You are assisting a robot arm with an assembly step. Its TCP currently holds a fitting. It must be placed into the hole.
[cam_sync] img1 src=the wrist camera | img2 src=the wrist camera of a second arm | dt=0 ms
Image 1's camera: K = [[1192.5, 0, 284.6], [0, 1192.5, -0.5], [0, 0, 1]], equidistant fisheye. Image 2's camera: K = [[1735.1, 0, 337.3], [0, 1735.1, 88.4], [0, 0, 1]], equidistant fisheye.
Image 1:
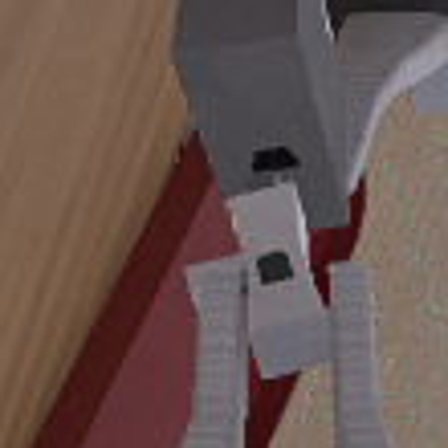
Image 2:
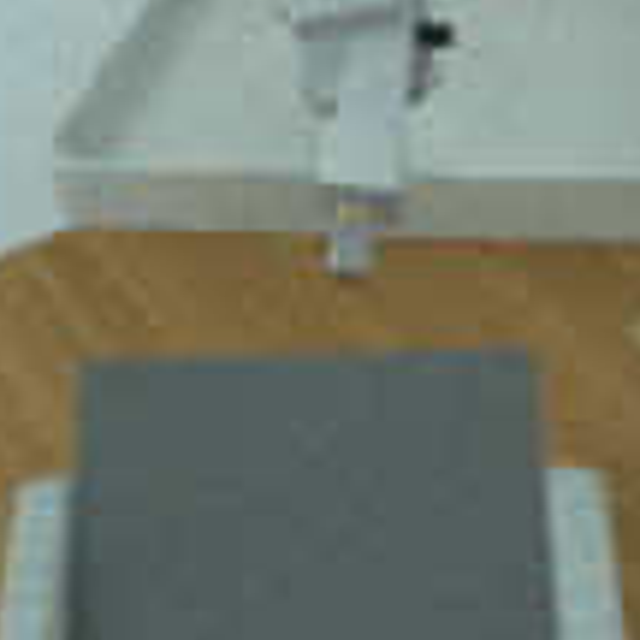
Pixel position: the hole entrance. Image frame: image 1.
(273, 160)

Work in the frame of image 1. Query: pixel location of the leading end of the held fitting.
(260, 183)

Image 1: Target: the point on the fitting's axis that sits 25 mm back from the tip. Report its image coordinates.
(289, 322)

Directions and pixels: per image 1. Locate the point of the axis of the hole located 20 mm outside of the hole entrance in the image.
(271, 282)

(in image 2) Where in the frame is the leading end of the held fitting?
(349, 279)

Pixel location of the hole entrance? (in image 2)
(276, 395)

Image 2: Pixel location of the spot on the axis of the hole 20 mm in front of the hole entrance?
(276, 166)

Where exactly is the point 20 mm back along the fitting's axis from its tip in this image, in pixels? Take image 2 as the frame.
(381, 45)

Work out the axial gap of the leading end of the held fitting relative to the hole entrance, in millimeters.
10 mm

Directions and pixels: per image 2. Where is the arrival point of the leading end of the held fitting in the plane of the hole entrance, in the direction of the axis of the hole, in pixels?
(352, 394)

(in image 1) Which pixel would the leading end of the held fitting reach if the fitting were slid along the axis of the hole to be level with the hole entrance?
(262, 127)

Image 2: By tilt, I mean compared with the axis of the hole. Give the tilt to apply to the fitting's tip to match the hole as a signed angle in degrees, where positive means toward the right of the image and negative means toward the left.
+9°

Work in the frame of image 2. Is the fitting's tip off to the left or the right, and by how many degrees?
The left, 9°

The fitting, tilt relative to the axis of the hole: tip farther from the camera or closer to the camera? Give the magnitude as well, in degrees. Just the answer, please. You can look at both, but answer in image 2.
Farther, 10°

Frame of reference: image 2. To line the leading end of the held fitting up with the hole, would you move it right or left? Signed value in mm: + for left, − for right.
6
